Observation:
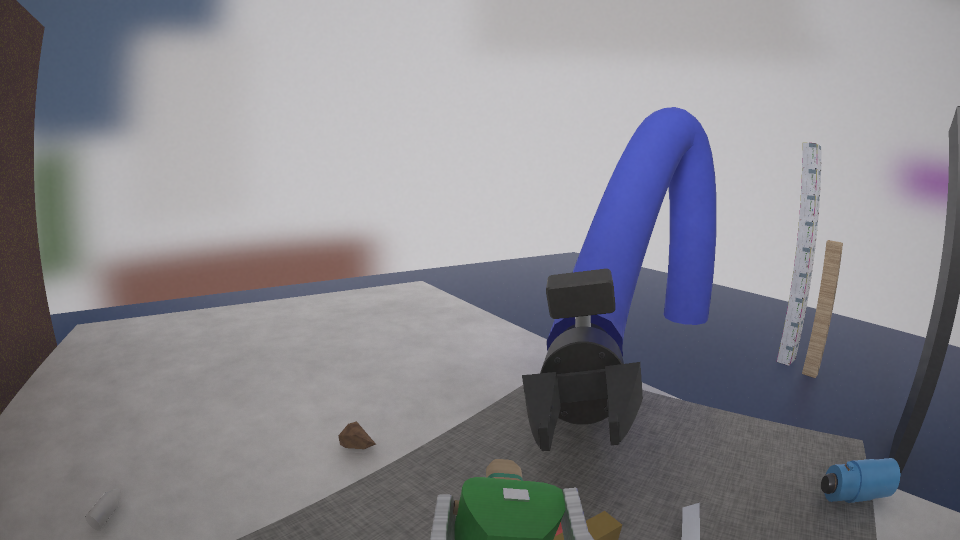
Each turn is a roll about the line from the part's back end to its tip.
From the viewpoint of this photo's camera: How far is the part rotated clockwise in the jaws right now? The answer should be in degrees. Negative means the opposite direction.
13
